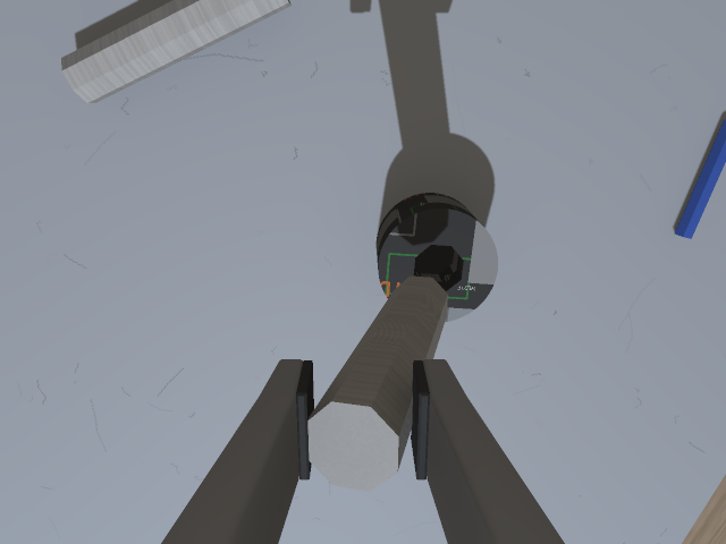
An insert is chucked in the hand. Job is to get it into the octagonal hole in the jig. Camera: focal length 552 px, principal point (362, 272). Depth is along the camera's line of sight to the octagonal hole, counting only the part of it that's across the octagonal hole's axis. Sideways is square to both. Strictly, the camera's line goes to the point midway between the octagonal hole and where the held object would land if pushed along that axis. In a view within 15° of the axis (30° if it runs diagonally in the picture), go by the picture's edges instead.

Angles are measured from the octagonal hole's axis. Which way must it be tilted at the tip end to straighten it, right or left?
left
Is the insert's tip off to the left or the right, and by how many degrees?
The right, 13°
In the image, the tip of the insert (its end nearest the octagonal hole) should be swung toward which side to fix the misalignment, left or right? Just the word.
left
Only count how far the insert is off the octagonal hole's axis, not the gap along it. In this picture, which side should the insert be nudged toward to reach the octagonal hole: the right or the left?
It should be nudged toward the right.
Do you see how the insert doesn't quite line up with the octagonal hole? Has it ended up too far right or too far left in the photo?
It's ended up too far left.
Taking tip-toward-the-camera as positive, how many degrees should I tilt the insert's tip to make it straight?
7 degrees
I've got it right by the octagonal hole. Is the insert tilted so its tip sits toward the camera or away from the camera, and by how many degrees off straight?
Tip away from the camera, 7°
